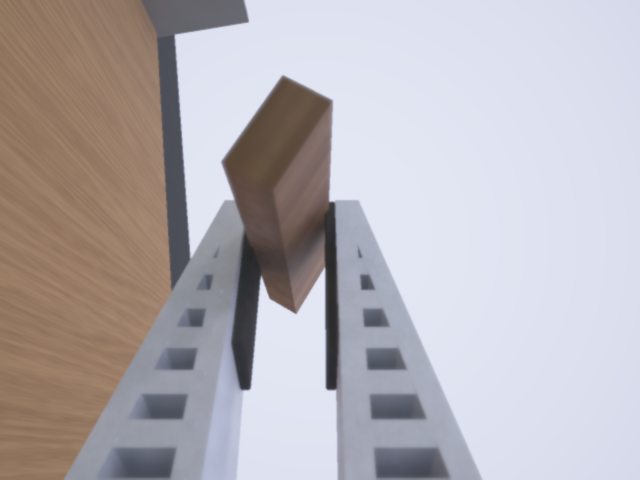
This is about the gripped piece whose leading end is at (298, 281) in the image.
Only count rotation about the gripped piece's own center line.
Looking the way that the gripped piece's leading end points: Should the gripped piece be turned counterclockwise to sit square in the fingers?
yes

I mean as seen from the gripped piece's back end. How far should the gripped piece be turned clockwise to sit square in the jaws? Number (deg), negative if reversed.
-30

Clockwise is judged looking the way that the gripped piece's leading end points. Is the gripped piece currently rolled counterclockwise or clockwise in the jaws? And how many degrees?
clockwise, 30°

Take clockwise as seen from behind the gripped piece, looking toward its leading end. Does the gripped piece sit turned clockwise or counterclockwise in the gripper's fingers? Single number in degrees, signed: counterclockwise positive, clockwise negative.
-30
